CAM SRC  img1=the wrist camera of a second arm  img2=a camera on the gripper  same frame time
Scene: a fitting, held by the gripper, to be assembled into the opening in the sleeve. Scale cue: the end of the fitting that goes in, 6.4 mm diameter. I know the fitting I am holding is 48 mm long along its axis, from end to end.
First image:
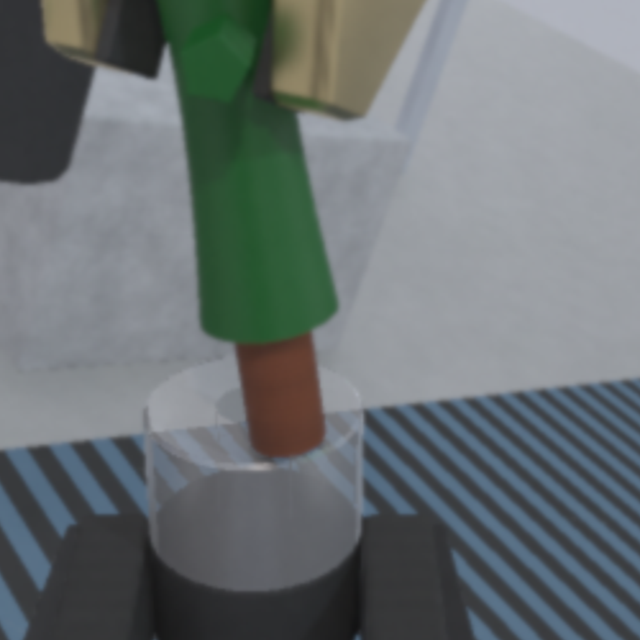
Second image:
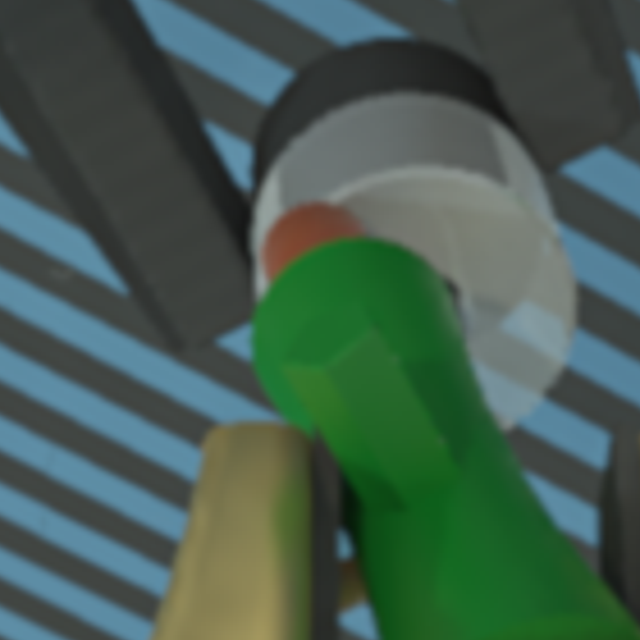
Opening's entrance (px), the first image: [253, 404]
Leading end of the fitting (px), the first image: [288, 438]
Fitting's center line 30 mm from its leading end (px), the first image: [234, 86]
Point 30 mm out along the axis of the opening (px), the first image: [247, 78]
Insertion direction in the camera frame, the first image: [0.00, 0.93, 0.36]
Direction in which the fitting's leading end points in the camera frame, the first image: [0.13, 0.94, 0.30]
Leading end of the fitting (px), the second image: [313, 251]
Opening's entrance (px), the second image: [419, 321]
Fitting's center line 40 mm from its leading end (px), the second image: [488, 621]
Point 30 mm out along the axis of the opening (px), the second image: [475, 593]
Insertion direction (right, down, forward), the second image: [-0.06, -0.57, 0.82]
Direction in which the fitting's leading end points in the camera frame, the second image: [-0.20, -0.55, 0.81]
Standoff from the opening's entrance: 1.4 mm
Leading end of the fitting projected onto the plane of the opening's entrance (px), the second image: [312, 240]
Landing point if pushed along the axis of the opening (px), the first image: [288, 453]

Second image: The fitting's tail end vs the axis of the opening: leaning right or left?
Right

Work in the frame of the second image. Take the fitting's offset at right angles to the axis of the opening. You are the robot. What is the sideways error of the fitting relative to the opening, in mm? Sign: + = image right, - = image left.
-5.5 mm

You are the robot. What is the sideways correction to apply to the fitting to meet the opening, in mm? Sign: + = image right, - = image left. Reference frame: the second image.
+5.5 mm

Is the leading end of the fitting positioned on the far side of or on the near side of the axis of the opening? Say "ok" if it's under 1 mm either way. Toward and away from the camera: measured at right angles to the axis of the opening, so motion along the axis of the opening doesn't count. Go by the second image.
Near side

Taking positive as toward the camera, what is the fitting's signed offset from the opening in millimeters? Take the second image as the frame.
+6.4 mm

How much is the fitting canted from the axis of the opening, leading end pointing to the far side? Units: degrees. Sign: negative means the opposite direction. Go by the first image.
-3

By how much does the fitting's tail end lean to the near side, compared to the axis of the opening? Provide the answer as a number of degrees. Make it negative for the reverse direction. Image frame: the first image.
-3
